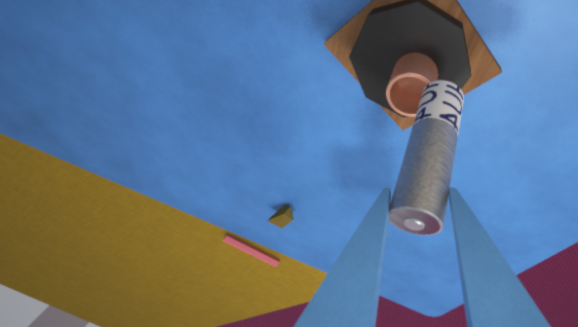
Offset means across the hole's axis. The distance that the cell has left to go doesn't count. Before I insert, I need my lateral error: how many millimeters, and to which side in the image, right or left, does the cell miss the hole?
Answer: 16.4 mm, right
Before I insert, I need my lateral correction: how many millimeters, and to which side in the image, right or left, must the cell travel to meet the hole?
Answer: 16.4 mm, left
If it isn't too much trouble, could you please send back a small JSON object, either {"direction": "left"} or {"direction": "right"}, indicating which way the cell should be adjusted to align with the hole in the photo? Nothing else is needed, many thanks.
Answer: {"direction": "left"}
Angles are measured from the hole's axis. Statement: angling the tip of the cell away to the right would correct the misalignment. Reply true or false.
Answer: false
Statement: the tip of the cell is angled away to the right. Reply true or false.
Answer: true
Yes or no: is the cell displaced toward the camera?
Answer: Yes
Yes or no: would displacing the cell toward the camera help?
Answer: No
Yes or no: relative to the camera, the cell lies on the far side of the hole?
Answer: No
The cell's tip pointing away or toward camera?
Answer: toward
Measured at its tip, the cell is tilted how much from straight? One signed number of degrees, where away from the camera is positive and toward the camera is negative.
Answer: -13°
